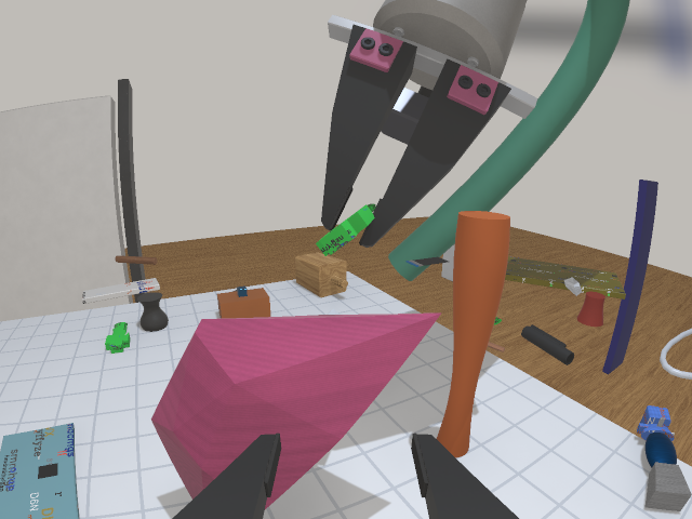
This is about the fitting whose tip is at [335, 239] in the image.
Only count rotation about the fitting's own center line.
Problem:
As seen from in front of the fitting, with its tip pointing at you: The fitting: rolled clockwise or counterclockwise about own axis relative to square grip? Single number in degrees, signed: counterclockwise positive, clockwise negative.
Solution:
-29.2
